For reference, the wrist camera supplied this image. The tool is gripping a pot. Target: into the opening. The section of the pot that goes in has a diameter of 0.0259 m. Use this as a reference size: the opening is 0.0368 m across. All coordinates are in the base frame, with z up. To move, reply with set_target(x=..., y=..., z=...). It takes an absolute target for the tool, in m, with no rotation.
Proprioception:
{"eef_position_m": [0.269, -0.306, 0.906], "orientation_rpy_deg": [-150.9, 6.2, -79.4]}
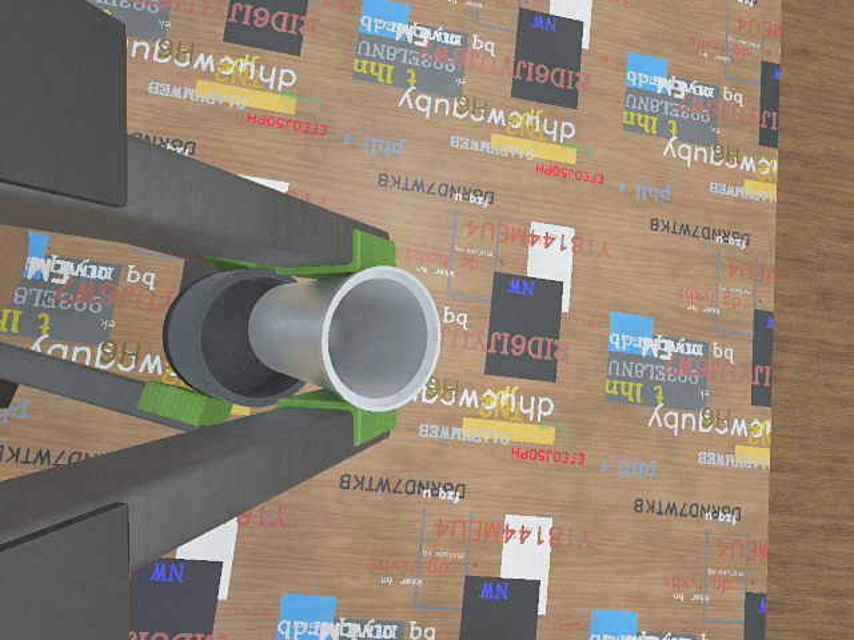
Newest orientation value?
[-150.9, 6.2, -79.4]
